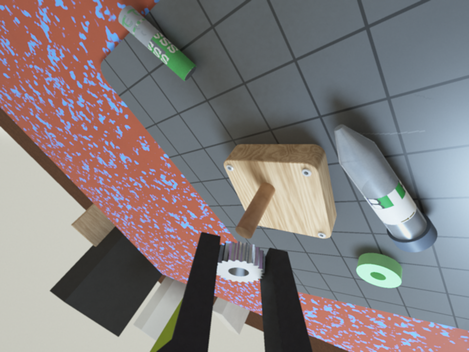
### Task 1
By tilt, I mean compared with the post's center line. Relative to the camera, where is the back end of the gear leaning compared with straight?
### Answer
Toward the camera
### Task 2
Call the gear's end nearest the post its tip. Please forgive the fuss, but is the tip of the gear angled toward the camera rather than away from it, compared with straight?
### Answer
No
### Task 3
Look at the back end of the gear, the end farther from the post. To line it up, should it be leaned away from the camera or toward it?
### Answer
Away
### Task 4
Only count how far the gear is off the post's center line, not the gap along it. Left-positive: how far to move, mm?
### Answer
4 mm
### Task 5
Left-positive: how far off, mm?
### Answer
-4 mm
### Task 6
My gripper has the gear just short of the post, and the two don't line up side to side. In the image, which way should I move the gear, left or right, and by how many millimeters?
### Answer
Left, 4 mm
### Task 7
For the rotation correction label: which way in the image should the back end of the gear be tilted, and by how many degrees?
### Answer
Left, 20°
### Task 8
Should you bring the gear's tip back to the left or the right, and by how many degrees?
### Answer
The right, 20°
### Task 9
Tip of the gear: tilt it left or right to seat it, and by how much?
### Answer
Right by 20°
